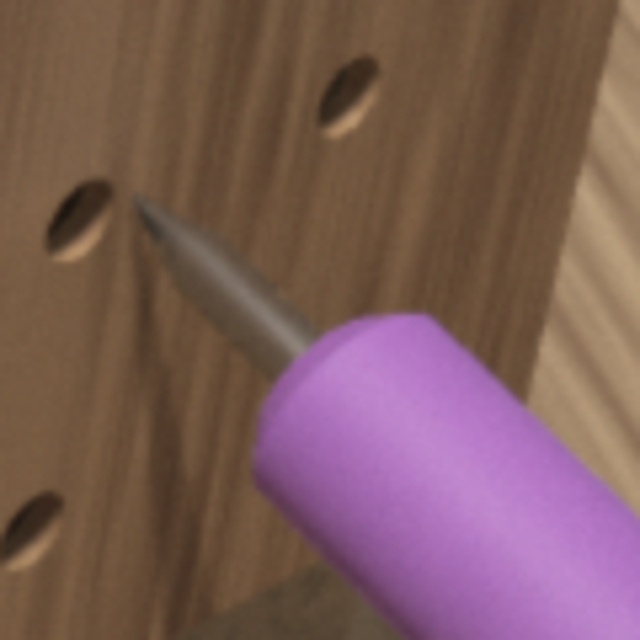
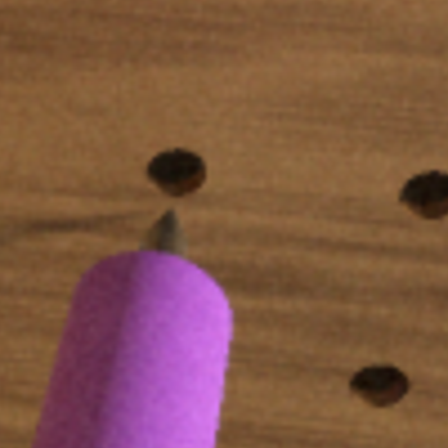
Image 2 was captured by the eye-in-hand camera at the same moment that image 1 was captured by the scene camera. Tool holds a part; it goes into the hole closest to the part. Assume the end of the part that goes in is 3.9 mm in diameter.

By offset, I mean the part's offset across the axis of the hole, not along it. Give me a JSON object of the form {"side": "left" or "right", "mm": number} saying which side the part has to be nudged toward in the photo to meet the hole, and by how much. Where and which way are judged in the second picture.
{"side": "right", "mm": 0.9}

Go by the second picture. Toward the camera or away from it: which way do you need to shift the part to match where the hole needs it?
Toward

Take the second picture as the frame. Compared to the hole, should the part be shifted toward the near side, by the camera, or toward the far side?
Toward the near side, 3.7 mm.

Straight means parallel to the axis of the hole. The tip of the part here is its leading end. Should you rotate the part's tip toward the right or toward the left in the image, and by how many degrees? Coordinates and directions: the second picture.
Toward the left, 10°

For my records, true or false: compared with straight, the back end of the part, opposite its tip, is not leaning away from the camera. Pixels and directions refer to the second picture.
True

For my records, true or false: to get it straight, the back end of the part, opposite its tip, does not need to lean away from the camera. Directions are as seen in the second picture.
False

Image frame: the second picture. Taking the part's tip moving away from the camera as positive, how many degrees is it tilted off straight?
6°
